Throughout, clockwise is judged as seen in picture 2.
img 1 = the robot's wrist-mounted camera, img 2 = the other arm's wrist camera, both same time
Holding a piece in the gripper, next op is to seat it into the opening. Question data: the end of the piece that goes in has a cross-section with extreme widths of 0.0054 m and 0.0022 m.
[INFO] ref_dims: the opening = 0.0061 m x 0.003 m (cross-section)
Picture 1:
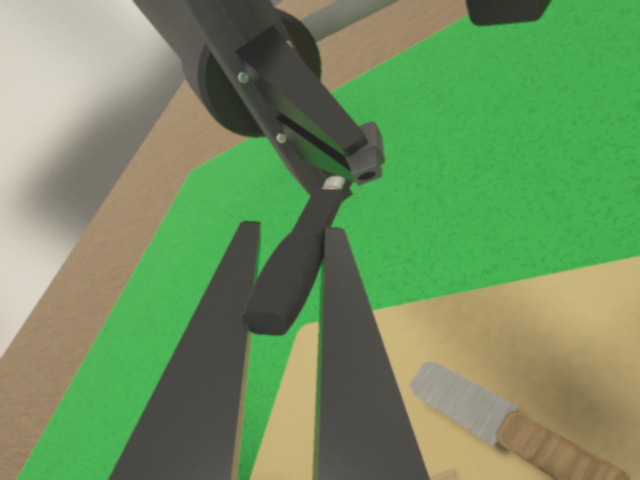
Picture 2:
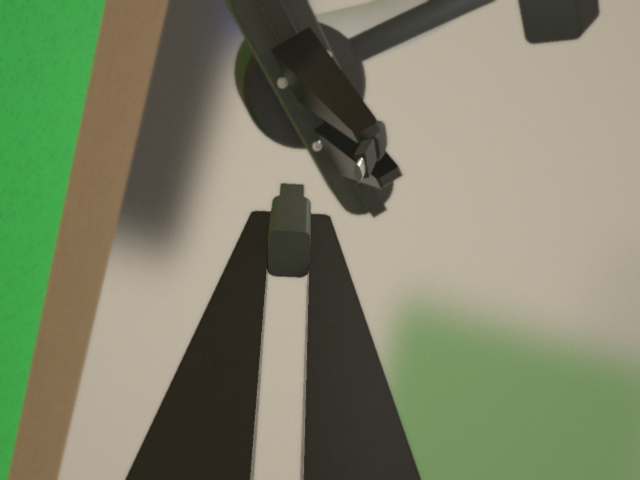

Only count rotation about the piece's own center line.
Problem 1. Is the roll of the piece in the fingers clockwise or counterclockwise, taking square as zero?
Clockwise
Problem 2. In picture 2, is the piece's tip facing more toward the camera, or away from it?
Toward
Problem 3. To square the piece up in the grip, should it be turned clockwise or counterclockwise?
Counterclockwise
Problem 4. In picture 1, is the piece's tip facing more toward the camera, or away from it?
Away
